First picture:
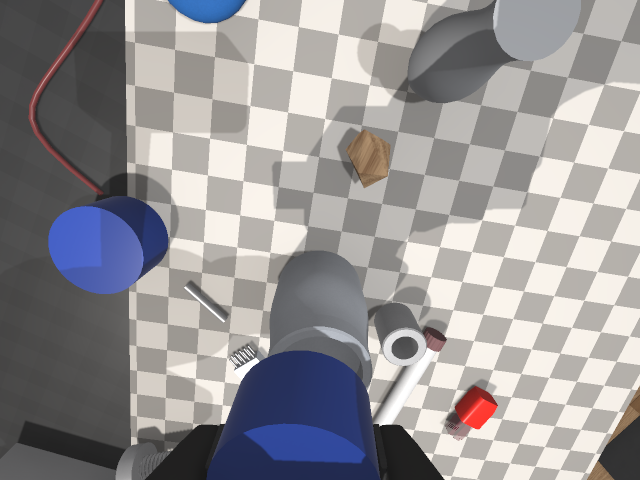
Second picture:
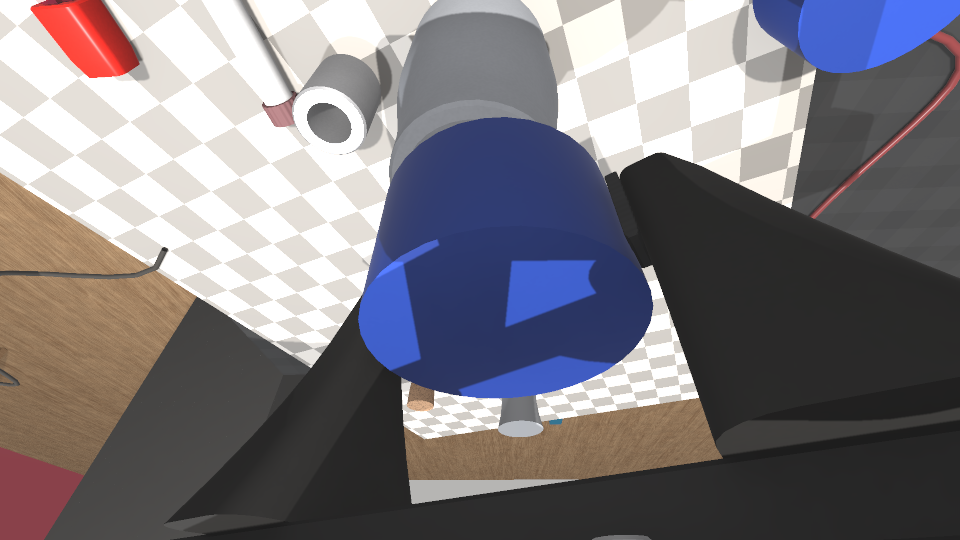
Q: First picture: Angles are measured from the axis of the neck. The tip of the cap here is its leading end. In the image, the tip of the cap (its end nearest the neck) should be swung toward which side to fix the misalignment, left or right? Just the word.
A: left
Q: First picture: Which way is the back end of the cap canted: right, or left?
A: It's canted left.
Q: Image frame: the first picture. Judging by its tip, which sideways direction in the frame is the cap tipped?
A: Right
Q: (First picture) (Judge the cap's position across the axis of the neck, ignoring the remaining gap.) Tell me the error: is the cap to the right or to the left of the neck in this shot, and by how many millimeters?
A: To the left, 6 millimeters
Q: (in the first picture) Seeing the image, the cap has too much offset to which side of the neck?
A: The left
